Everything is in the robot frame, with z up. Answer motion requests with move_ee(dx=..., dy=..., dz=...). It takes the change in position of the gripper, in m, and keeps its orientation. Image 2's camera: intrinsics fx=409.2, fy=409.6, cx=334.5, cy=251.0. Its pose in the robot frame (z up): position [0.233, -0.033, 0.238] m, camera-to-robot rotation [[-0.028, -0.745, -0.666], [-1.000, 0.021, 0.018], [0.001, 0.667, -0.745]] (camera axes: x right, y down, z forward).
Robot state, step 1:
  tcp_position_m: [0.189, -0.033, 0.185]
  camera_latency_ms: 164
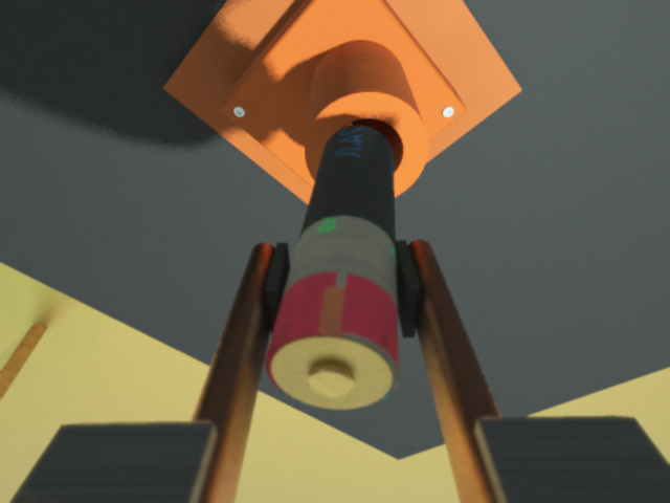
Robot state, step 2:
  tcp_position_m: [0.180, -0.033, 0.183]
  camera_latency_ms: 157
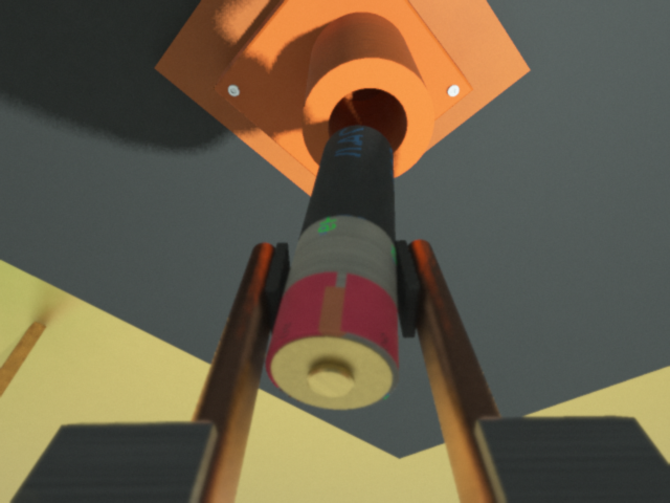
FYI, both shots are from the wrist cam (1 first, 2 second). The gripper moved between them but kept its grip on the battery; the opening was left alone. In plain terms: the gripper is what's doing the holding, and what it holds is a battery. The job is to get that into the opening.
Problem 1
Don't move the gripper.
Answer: move_ee(dx=0.000, dy=0.000, dz=0.000)

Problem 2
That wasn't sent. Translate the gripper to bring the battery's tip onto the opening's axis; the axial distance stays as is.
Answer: move_ee(dx=0.005, dy=-0.003, dz=0.000)
